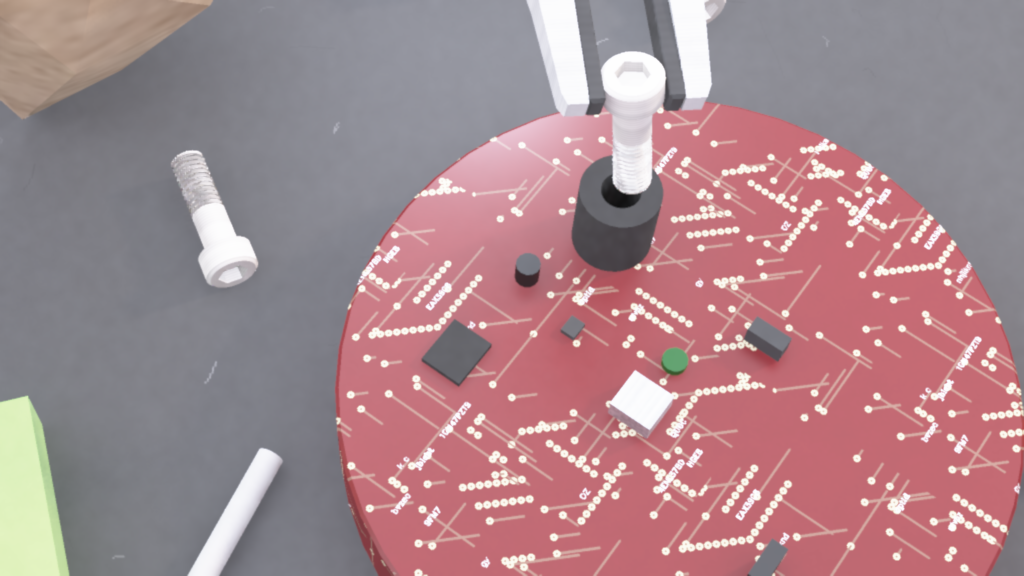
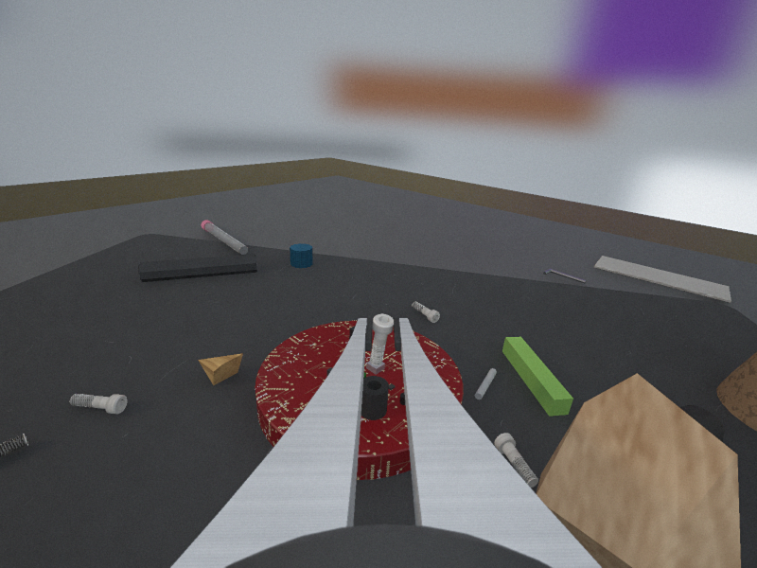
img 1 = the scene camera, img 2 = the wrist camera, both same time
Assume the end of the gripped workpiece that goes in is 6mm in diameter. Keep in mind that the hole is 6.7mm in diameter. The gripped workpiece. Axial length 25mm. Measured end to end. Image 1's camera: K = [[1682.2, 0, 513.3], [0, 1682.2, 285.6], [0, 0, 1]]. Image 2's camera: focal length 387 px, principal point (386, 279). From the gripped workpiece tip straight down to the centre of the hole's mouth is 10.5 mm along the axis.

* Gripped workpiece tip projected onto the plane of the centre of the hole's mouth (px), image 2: (374, 379)
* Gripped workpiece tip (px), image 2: (376, 361)

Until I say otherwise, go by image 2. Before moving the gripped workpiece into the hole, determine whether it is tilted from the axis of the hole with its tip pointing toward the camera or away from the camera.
Away

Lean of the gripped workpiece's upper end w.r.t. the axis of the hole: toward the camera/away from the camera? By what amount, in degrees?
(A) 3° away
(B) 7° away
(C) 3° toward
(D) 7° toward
D
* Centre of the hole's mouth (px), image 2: (374, 385)
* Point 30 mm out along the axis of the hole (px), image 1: (643, 85)
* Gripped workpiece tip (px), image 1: (632, 179)
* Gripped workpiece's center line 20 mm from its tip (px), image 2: (382, 328)

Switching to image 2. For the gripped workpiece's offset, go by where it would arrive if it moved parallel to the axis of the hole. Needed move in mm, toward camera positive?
4 mm
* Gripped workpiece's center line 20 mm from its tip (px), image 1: (632, 95)
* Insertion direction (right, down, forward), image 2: [-0.06, 0.91, 0.41]
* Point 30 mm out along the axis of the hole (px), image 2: (377, 330)
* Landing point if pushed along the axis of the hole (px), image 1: (624, 213)

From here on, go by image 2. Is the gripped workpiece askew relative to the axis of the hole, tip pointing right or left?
Left

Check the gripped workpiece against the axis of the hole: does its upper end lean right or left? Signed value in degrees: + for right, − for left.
+5
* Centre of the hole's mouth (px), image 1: (621, 190)
